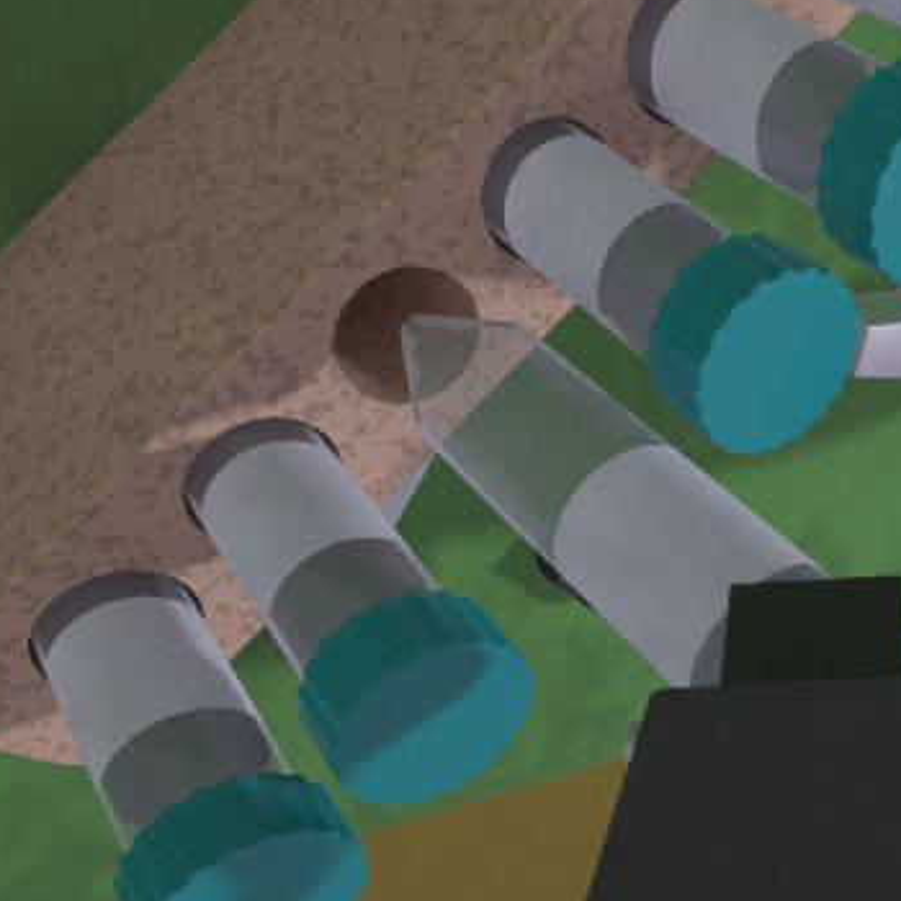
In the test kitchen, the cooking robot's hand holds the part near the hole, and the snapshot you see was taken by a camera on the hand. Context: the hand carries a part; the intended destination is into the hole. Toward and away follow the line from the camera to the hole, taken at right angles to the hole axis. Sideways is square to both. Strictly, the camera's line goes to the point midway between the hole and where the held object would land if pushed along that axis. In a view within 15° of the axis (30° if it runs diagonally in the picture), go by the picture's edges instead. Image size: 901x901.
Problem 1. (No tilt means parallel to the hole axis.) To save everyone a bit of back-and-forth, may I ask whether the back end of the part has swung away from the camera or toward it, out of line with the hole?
Away
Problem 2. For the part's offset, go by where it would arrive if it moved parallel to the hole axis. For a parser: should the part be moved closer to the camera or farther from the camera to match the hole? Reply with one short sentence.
It should be moved farther from the camera.
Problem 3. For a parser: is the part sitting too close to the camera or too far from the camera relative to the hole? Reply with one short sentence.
It is too close to the camera.
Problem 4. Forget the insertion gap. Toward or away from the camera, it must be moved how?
Away from the camera
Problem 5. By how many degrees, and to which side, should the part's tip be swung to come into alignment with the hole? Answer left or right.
2 degrees, right
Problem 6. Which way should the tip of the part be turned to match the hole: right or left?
Right
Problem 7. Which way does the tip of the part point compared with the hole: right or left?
Left
